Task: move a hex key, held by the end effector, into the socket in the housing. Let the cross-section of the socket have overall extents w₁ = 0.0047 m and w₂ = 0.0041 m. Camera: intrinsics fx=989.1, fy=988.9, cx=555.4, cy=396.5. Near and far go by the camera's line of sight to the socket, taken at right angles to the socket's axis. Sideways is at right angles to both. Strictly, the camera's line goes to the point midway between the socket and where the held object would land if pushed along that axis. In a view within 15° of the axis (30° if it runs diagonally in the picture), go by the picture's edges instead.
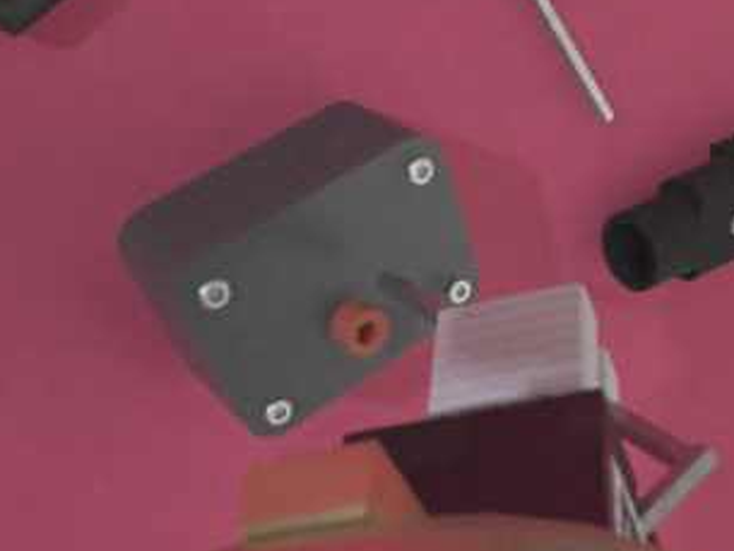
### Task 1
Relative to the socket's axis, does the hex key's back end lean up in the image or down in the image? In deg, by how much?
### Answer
2 deg up
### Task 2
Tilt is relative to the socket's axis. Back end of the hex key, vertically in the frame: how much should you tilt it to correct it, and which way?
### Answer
2°, down
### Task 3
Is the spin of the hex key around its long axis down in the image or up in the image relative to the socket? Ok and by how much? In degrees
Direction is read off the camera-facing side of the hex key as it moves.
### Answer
Hard to tell from this view: probably between 6 deg up and 25 deg down. I'd look again from closer, or from another side.
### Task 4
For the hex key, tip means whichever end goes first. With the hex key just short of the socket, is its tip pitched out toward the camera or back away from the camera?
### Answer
Back away from the camera
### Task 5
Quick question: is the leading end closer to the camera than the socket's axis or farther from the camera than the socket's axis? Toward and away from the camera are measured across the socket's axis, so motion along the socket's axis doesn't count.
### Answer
closer
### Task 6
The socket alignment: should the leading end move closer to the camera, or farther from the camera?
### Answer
farther
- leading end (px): [385, 281]
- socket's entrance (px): [367, 333]
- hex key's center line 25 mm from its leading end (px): [481, 337]
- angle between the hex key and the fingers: 43 deg
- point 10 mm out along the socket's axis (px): [402, 359]
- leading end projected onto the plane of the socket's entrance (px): [374, 273]
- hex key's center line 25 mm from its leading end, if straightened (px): [482, 346]
